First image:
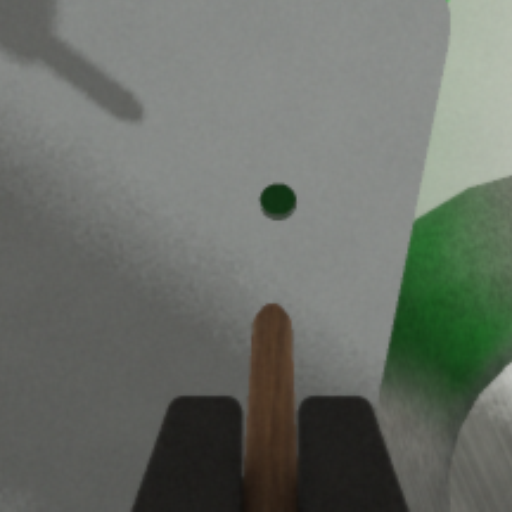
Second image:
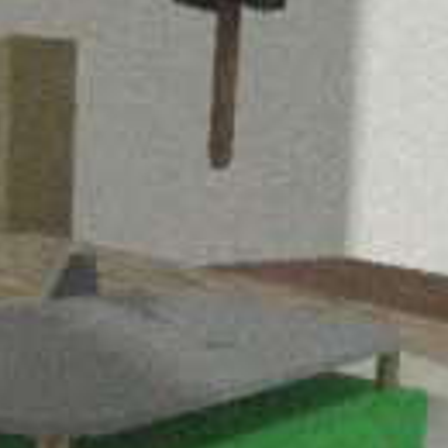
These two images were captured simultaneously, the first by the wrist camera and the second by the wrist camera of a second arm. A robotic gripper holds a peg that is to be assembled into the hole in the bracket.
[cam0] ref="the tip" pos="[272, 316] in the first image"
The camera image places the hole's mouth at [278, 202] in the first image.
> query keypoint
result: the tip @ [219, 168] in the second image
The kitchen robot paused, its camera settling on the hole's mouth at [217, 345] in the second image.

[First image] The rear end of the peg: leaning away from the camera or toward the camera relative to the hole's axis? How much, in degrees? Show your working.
Tip at [272, 316]
30 mm back along its center line: [270, 472]
If it were straight, that would be at [273, 497]
The difference has a component of 23.8 px toward the camera
At about 11.3 px/mm, that's 23.8 / 11.3 = 2.1 mm
Its rear end leans asin(2.1 / 30) = 4° that way, so its tip points away from the camera
=> toward, 4 degrees
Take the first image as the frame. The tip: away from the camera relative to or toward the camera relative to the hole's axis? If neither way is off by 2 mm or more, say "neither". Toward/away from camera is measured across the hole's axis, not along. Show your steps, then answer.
The first image: tip at [272, 316], hole at [278, 202]
The second image: tip at [219, 168], hole at [217, 345]
Let g be the gap along the axis, d the offset away from the first image's camera, and s the offset to the right in the first image
s ≈ -1.0 mm
In the first image it looks 12.9 mm out along the axis: 0.37 g + 0.93 d + 0.01 s = 12.9
In the second image it looks 33.9 mm out along the axis: 0.98 g - 0.19 d - 0.1 s = 33.9
Solving: g = 34.5 mm, d = 0.1 mm
=> neither
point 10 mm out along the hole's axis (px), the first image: [278, 228]
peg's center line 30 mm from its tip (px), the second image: [229, 15]
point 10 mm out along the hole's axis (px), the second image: [219, 295]
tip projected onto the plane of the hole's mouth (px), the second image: [213, 345]
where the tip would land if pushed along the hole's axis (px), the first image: [271, 202]
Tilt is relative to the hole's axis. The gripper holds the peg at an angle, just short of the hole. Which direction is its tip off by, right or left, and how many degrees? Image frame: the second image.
Left, 2 degrees
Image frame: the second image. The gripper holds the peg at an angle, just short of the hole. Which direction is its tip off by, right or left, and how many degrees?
Left, 2 degrees
